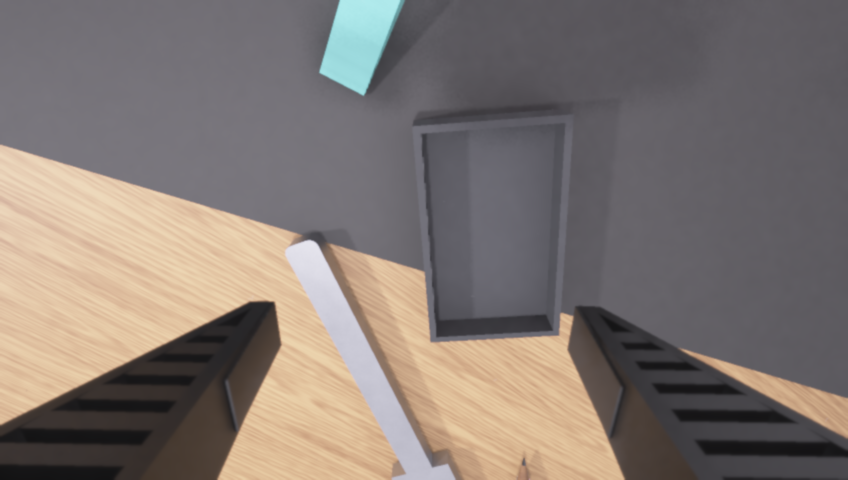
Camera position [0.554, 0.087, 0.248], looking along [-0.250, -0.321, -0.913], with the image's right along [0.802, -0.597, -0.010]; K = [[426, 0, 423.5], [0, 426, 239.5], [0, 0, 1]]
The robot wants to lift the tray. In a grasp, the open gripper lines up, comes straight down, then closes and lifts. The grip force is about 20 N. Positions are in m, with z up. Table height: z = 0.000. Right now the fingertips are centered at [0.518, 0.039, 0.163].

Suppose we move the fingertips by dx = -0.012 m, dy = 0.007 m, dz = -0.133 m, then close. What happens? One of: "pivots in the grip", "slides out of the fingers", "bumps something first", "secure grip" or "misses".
misses

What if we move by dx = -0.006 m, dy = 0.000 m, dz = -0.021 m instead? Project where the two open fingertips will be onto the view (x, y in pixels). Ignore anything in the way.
[288, 290] and [531, 294]

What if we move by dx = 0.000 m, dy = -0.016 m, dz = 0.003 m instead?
[321, 374] and [606, 379]

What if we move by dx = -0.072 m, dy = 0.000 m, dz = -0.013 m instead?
[127, 413] and [352, 416]

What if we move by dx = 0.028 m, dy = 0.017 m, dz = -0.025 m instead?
[340, 174] and [605, 177]

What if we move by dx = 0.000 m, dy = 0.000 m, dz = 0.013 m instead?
[259, 358] and [588, 363]

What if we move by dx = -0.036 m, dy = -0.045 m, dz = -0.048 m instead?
[332, 373] and [507, 376]

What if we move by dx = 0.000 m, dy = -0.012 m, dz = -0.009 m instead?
[322, 334] and [582, 338]
